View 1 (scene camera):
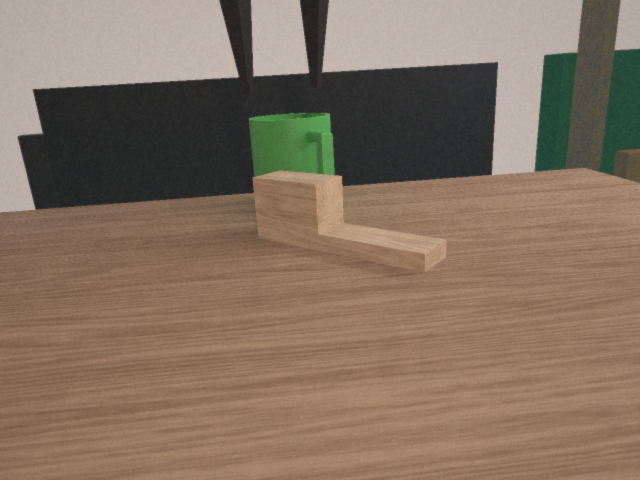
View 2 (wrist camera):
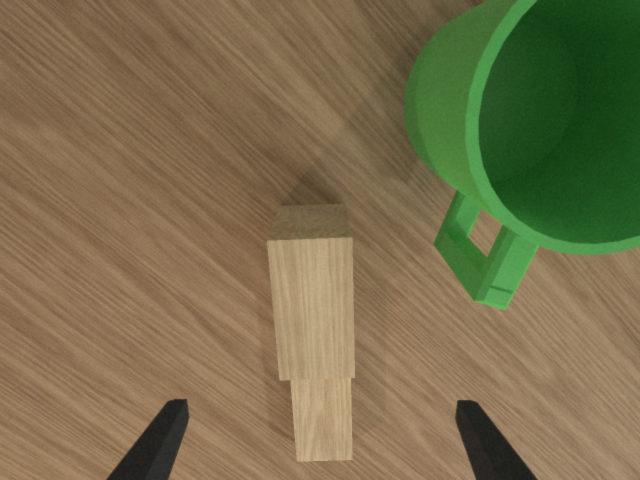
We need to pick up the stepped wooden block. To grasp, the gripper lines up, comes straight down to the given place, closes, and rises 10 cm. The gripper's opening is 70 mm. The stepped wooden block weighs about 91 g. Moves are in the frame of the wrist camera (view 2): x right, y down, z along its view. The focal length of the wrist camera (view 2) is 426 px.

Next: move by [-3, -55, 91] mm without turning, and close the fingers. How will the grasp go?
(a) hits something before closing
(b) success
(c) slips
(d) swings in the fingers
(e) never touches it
b

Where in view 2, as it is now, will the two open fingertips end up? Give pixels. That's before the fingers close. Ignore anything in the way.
[241, 217] and [388, 217]

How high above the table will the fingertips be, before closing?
14 mm
